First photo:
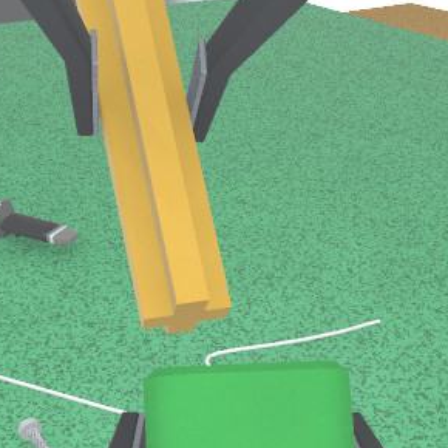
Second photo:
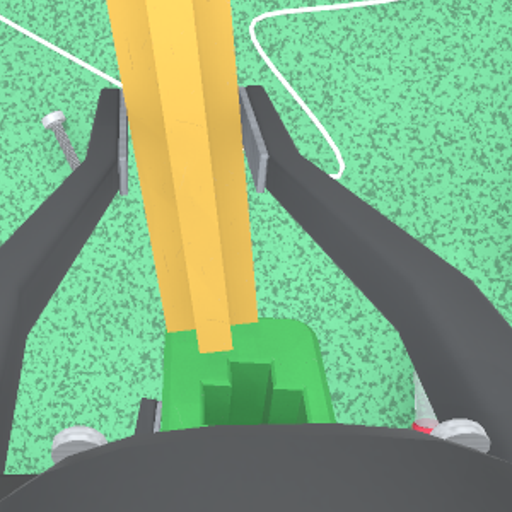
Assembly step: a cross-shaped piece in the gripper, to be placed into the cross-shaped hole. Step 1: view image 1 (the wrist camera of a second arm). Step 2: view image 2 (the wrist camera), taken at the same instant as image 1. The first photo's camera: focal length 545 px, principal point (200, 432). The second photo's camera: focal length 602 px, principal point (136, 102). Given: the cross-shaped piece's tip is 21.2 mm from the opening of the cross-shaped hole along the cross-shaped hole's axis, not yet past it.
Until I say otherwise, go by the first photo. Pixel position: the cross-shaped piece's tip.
(186, 318)
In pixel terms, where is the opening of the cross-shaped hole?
(242, 380)
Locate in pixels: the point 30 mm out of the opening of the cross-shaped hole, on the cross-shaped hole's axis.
(235, 271)
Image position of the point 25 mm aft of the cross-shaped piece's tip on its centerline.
(169, 238)
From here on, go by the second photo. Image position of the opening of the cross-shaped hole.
(254, 404)
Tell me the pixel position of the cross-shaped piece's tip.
(210, 315)
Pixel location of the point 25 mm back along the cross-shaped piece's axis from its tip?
(201, 248)
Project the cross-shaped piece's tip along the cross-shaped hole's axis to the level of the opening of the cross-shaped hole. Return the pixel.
(207, 363)
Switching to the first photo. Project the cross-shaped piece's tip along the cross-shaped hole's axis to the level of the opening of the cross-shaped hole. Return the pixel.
(190, 390)
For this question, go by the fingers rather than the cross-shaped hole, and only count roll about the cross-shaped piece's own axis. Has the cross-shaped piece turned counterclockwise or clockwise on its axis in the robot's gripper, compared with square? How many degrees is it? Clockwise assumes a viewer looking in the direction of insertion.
0°
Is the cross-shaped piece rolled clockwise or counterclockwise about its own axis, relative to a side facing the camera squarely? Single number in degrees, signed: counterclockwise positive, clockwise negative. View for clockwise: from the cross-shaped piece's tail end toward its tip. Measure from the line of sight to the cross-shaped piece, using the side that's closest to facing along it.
12
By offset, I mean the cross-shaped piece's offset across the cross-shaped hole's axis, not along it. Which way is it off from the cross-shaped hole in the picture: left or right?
Left
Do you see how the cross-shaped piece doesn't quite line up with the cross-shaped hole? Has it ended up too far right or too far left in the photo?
It's ended up too far left.
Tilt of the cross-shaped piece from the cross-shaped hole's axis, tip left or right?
right
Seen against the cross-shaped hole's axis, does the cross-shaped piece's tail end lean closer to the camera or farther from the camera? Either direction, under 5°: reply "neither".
neither
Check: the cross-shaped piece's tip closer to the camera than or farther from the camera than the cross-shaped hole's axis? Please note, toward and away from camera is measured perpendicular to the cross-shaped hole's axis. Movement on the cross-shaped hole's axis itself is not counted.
farther
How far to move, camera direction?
11 mm toward the camera.
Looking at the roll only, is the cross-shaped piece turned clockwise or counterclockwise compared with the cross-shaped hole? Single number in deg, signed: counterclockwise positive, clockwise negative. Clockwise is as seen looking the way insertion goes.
5
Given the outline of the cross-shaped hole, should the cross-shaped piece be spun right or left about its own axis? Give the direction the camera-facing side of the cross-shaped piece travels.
left
